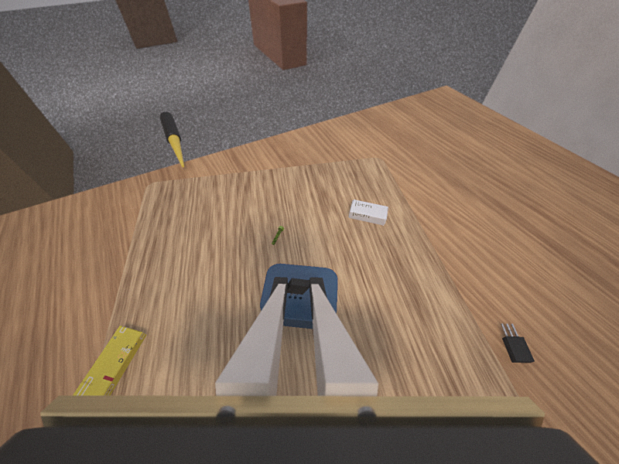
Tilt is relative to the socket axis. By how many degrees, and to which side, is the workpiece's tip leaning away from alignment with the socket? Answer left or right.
16 degrees, left
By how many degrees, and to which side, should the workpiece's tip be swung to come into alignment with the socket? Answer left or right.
16 degrees, right
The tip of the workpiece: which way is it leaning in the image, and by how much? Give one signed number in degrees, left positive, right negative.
16°
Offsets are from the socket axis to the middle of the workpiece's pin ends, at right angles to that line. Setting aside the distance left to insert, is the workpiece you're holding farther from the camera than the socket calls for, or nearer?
Farther
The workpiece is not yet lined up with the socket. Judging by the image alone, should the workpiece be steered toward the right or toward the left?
Toward the right
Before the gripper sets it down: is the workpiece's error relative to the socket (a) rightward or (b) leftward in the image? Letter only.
b
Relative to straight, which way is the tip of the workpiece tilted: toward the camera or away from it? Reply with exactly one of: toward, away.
away
